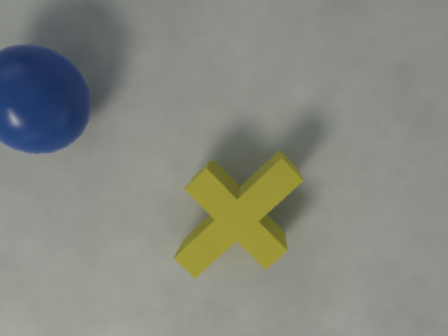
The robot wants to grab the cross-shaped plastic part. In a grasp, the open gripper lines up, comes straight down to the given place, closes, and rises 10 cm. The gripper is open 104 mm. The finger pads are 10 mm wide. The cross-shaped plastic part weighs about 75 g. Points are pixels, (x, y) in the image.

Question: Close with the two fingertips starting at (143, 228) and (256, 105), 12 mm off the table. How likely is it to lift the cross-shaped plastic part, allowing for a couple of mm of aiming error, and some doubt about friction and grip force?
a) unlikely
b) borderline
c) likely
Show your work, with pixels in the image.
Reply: Way in: clear.
The fingers overlap it by 22 mm from their tips.
Width at the pads: 17 mm
Once gripped, the pads press on it head-on.
Weight: about 75 g
Center of mass: (238, 212), 33 mm horizontally from the middle of where it's gripped
The pads can hold that.
Answer: c
